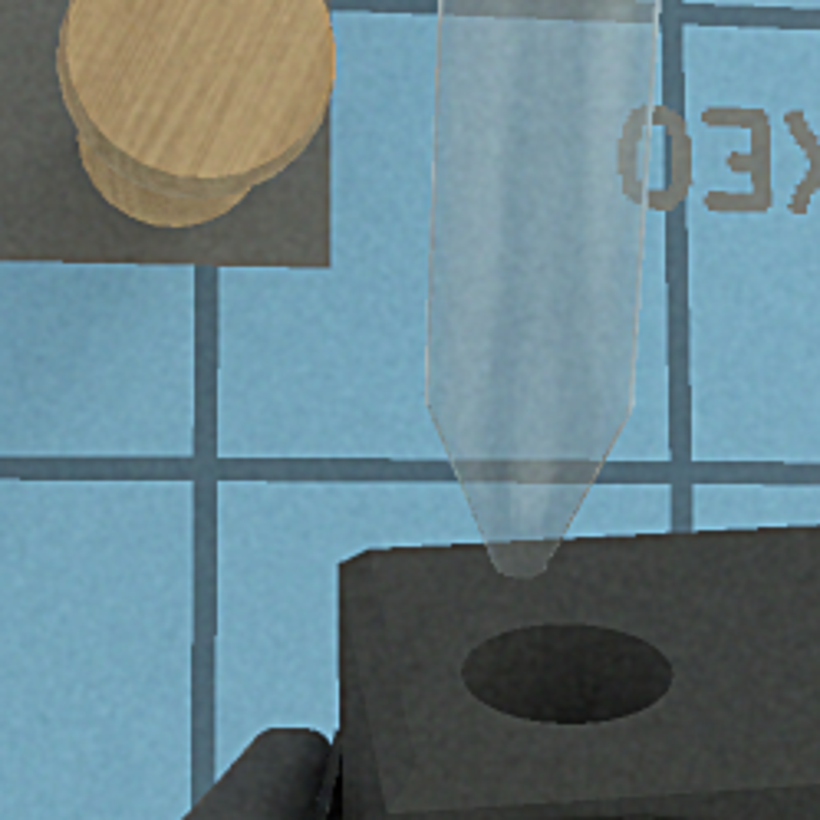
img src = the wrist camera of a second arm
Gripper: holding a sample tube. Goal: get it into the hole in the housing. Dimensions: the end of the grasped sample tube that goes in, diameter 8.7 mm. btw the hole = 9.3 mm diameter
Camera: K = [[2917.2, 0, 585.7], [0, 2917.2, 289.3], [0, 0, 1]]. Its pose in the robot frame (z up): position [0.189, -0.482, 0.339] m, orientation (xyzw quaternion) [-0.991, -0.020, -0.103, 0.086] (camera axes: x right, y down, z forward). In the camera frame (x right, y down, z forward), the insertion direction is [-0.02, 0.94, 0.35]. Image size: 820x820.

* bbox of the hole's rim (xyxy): [461, 623, 672, 724]
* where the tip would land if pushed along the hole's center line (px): (518, 692)

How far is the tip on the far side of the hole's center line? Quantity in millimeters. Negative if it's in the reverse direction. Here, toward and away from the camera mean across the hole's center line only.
-1.9

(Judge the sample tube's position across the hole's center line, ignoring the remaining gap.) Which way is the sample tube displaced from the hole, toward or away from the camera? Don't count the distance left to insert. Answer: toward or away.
toward
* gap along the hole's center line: 6.0 mm

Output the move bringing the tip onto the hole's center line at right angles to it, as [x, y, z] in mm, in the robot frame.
[2.4, 1.0, -1.2]
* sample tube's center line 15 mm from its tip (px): (536, 237)
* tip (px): (520, 565)
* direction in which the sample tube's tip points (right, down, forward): [-0.05, 0.92, 0.39]

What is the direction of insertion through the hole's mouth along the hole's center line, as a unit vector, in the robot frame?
[0.10, -0.86, -0.50]
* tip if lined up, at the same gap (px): (569, 547)

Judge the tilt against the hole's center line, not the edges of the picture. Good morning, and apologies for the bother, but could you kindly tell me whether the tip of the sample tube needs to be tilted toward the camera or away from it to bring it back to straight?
Toward

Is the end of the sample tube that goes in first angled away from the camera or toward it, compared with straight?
away
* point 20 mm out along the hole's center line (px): (576, 240)

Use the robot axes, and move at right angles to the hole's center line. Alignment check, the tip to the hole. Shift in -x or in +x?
+x

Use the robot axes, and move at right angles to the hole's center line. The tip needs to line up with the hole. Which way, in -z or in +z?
-z
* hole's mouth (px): (567, 672)
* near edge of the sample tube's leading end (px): (519, 578)
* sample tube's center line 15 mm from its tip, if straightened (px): (524, 231)

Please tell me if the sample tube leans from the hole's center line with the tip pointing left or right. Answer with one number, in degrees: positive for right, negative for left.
-2

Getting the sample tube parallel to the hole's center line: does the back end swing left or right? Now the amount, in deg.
2 degrees left
